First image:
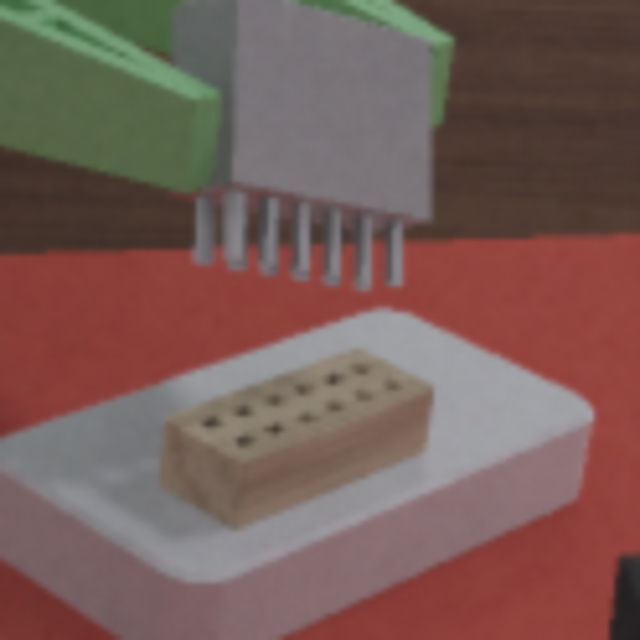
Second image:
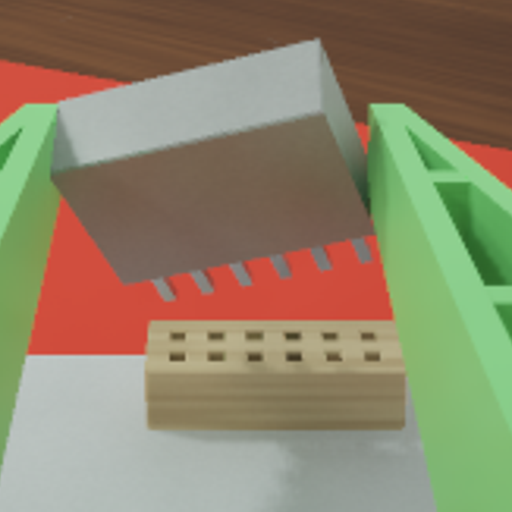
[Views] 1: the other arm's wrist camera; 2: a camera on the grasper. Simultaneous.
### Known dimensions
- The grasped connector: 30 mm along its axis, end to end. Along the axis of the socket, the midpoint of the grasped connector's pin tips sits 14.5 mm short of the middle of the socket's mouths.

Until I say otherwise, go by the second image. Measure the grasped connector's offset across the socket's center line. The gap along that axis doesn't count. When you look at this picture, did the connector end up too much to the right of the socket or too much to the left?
left
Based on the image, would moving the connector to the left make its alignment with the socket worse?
Yes
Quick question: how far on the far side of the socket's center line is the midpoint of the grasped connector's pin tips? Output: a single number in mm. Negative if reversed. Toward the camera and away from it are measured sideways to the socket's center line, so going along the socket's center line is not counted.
-4.1
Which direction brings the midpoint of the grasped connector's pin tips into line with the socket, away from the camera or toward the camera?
Away
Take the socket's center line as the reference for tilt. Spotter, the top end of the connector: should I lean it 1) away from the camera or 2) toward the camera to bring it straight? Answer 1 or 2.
1
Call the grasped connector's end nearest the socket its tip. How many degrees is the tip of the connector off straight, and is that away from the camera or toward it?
27°, away from the camera
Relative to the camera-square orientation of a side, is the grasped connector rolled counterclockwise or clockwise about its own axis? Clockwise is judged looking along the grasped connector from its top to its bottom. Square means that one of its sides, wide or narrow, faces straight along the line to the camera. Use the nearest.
Clockwise
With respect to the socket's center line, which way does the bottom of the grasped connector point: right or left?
Right
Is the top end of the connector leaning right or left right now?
Left
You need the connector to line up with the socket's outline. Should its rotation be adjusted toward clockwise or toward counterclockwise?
It should be adjusted toward counterclockwise.
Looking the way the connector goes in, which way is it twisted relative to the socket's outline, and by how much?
Clockwise, 5°
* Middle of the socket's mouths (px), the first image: [303, 402]
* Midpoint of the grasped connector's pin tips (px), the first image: [300, 274]
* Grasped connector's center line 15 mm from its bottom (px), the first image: [303, 147]
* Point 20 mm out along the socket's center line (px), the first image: [323, 244]
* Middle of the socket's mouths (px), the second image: [274, 345]
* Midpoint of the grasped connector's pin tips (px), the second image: [266, 260]
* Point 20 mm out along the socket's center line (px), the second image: [276, 206]
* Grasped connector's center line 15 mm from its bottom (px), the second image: [227, 188]
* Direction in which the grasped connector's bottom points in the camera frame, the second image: [0.33, 0.66, 0.68]
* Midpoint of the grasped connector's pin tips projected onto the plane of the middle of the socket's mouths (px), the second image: [265, 361]
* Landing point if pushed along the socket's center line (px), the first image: [286, 386]
